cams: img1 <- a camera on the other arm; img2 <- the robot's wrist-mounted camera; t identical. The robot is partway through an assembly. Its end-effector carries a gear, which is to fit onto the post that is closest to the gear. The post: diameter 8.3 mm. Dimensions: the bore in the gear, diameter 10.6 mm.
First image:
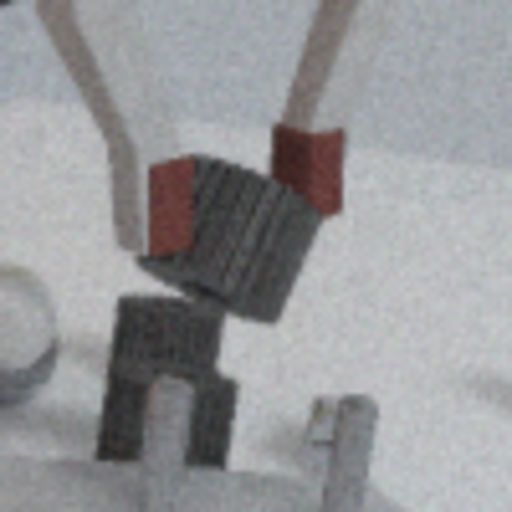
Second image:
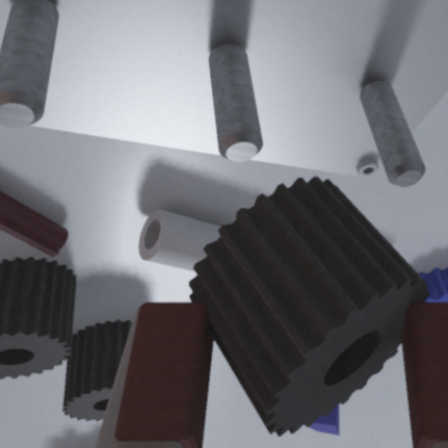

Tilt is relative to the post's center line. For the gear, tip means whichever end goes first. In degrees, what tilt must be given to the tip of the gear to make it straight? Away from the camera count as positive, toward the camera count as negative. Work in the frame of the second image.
-2°

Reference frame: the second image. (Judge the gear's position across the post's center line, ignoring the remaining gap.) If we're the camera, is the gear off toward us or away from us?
away from us

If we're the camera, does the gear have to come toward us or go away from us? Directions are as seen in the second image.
toward us

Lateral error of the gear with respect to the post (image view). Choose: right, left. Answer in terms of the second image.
Right

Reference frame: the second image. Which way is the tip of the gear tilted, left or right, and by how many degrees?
Left, 24 degrees

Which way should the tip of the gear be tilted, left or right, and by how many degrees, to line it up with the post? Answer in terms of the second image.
Right, 24 degrees
